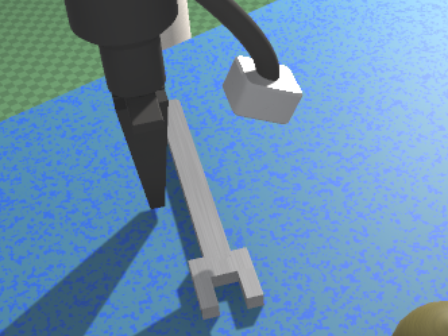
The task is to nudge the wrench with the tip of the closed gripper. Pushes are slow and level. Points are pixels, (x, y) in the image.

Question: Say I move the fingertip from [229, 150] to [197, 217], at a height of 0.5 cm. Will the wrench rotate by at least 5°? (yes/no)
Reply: no
